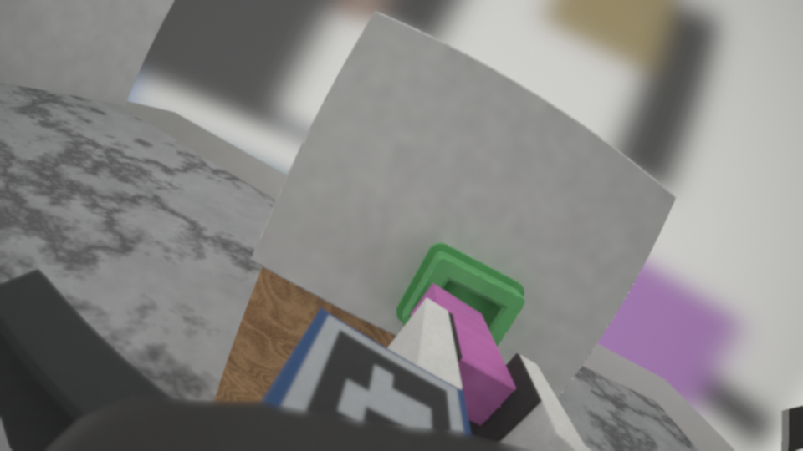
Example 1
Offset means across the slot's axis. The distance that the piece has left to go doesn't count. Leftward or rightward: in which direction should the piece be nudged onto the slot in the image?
Rightward

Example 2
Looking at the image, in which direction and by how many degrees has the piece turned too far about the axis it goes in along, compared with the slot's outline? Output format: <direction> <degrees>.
clockwise 6

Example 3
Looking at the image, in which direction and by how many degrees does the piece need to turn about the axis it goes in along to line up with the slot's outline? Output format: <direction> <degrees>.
counterclockwise 6

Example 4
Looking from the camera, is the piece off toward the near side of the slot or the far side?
Near side
